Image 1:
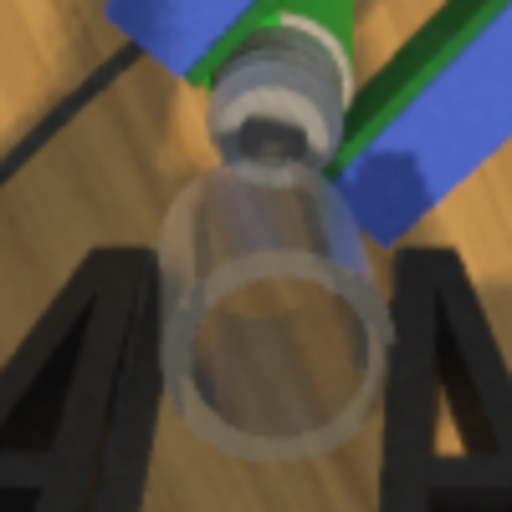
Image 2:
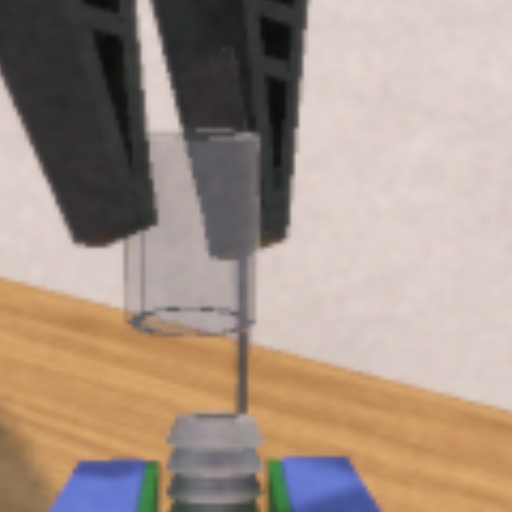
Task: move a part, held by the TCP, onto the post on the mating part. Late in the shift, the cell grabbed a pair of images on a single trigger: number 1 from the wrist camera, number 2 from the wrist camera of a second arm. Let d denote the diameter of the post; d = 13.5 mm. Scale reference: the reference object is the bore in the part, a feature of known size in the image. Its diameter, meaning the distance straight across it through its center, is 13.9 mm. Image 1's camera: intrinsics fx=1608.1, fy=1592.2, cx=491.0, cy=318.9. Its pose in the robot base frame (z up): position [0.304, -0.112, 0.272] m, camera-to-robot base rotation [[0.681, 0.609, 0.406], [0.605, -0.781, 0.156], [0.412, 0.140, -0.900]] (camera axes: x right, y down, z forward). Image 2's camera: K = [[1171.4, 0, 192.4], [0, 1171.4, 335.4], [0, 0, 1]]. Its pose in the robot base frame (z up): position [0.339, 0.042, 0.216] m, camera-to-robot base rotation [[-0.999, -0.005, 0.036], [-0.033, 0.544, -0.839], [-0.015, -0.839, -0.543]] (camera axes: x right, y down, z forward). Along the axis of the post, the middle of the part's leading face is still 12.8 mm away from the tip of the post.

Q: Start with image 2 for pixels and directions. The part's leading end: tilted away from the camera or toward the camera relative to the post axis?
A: away
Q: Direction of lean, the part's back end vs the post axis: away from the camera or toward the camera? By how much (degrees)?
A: toward, 10°
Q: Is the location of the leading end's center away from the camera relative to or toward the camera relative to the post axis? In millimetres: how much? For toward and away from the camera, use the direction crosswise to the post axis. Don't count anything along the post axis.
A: away, 5 mm
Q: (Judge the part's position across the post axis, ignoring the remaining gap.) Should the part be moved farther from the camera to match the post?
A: No
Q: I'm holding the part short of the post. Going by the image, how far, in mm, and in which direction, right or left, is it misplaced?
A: 3 mm, left
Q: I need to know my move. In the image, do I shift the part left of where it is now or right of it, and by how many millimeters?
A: Right of it, 3 mm
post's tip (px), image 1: [272, 138]
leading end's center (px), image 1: [259, 249]
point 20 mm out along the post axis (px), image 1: [262, 228]
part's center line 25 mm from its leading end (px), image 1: [280, 355]
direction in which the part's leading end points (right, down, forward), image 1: [-0.19, -0.38, 0.91]
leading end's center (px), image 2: [190, 321]
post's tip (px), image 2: [214, 417]
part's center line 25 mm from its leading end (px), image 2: [191, 140]
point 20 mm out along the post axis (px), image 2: [215, 270]
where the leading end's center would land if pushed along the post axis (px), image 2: [190, 412]
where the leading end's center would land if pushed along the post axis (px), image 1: [266, 191]
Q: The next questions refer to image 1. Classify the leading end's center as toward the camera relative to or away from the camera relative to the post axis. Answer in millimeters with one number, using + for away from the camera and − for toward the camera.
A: 6
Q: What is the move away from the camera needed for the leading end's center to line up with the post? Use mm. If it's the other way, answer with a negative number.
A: -6
